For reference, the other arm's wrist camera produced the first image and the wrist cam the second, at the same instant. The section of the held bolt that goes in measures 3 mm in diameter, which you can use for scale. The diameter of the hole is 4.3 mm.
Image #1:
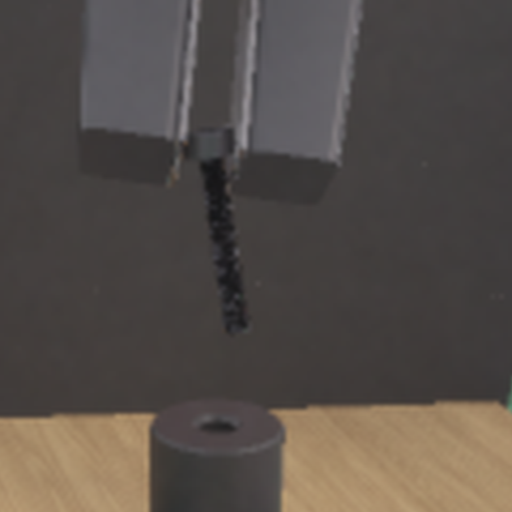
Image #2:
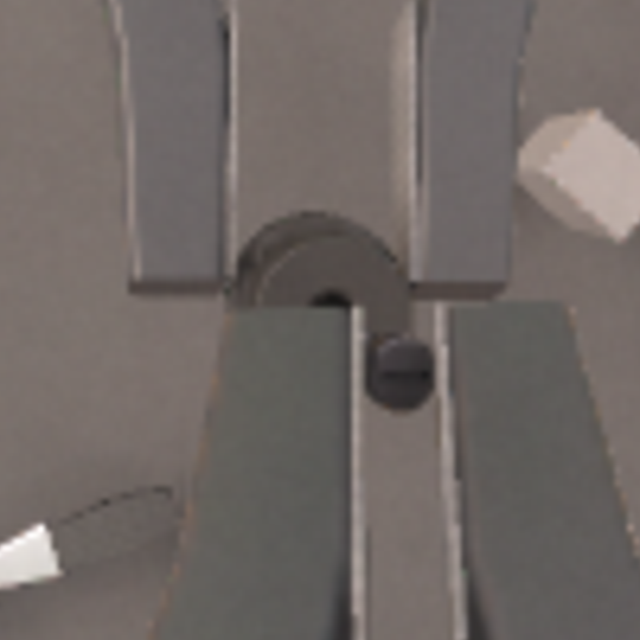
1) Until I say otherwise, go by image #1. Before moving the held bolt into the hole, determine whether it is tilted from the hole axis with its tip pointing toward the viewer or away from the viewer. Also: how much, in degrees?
Toward, 4.4 deg
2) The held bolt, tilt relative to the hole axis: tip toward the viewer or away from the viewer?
Toward
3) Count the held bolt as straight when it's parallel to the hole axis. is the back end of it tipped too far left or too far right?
left
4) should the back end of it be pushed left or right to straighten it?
right
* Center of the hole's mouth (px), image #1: (217, 423)
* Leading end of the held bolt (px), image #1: (237, 330)
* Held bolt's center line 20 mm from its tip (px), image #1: (209, 148)
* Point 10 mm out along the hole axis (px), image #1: (220, 339)
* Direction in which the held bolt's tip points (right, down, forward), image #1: [0.15, 0.97, 0.21]
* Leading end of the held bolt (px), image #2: (326, 323)
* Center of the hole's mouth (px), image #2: (334, 318)
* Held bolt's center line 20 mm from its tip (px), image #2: (396, 370)
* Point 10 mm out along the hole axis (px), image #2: (345, 329)
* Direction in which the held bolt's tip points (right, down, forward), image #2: [-0.30, -0.01, 0.95]
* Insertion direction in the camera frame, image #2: [-0.13, 0.08, 0.99]
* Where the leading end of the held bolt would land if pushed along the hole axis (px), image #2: (315, 311)
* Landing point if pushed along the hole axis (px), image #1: (234, 425)
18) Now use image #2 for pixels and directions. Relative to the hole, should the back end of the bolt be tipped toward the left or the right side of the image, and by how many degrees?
Toward the left side, 9.9 degrees
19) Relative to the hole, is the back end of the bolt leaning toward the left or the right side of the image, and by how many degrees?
Toward the right side, 9.9 degrees
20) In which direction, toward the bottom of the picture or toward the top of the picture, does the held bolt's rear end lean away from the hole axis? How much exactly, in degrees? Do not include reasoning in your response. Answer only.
Down, 4.9 deg
